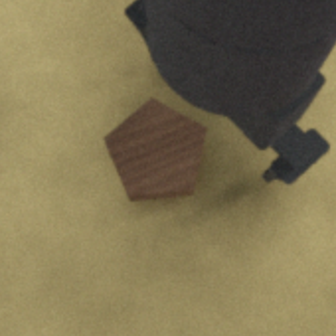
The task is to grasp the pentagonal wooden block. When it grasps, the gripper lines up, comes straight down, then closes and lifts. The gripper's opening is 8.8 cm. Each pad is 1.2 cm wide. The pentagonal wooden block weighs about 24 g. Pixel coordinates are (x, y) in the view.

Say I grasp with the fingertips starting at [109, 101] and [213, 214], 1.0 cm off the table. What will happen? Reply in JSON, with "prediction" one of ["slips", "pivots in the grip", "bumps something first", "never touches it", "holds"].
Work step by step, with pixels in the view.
Way in: clear.
The fingers overlap it by 0.8 cm from their tips.
Width at the pads: 5.5 cm
Once gripped, the pads press on it head-on.
Weight: about 24 g
Center of mass: [157, 153], 0.2 cm horizontally from the middle of where it's gripped
The pads can hold that.
Answer: {"prediction": "holds"}
